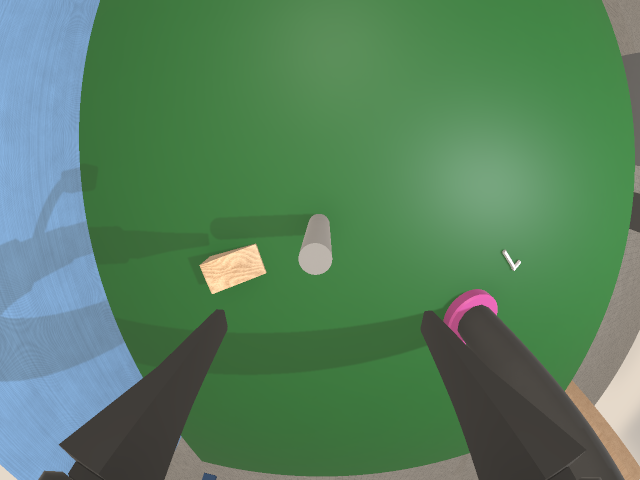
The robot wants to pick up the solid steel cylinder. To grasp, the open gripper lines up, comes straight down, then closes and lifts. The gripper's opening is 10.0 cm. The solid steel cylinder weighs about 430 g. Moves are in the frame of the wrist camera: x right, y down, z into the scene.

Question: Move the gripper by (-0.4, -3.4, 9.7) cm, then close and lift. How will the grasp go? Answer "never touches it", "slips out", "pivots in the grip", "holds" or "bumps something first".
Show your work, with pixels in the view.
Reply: Open fingertips: (260, 247) and (375, 248)
Their height above the table: 8.3 cm
Way in: clear.
The fingers overlap it by 3.4 cm from their tips.
Width at the pads: 2.4 cm
Once gripped, the pads press on it head-on.
Weight: about 430 g
Center of mass: (317, 237), 0.3 cm horizontally from the middle of where it's gripped
The pads can hold that.
Answer: holds
